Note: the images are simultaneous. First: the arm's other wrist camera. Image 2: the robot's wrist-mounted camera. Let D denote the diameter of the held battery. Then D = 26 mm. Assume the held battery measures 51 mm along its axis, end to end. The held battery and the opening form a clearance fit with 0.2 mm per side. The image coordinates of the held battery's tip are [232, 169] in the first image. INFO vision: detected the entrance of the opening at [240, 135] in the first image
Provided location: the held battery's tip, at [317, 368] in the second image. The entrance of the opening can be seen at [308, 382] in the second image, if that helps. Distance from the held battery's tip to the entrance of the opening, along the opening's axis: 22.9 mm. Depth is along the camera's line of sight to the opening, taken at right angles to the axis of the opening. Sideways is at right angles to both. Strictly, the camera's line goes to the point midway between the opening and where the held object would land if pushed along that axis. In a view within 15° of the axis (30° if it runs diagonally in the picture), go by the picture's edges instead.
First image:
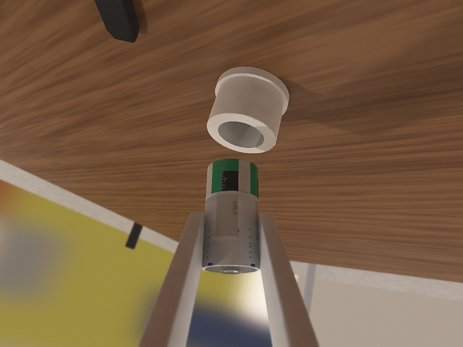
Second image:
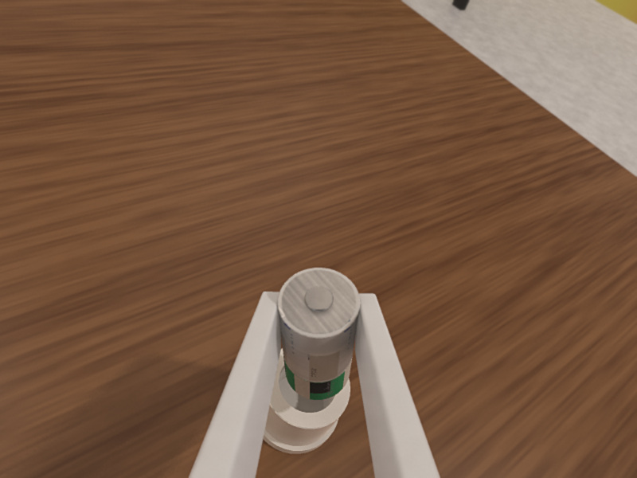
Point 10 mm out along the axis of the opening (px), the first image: [236, 150]
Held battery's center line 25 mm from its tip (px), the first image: [231, 216]
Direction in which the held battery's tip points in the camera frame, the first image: [0.02, -0.91, 0.42]
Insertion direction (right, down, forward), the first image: [0.24, -0.88, 0.40]
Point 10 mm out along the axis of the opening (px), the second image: [313, 373]
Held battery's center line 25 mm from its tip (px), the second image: [318, 338]
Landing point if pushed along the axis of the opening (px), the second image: [305, 390]
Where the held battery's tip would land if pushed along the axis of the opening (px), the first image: [243, 132]
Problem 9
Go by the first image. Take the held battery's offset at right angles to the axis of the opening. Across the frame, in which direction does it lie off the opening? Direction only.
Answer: right
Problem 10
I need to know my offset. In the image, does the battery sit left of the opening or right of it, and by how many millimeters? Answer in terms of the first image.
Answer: Right of it, 0.8 mm
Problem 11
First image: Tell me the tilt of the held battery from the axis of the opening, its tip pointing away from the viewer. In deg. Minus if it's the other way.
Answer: 2
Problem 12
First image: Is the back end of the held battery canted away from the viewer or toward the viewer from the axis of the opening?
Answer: Toward
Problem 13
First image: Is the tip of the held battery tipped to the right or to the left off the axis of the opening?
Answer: Left
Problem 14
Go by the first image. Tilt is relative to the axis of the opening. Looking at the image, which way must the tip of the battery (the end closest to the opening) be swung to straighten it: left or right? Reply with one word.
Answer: right
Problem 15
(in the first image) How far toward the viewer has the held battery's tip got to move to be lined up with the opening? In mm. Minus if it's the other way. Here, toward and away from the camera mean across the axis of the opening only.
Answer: -3.6
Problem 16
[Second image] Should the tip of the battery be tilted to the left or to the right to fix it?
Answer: The tip should be tilted to the left.
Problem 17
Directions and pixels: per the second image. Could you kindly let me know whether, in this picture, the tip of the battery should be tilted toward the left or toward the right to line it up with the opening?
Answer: The tip should be tilted toward the left.
